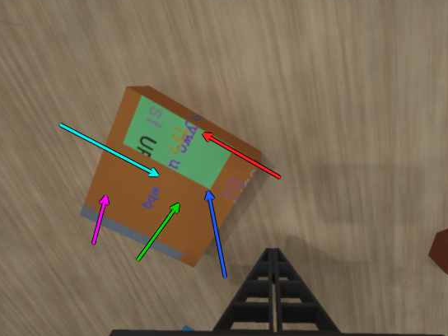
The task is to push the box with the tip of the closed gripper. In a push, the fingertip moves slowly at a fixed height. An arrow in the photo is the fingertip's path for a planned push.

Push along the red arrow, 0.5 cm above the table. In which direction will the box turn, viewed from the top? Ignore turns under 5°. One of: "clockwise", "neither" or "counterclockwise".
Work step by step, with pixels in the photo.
The push goes from [279, 177] to [204, 134].
In the photo, it goes mostly left.
The center of mass is at [173, 182]. Projected to the push's height, it's at [177, 177].
The push's line passes above the center of mass.
Pushing left, above the center of mass, turns it counterclockwise.
Answer: counterclockwise
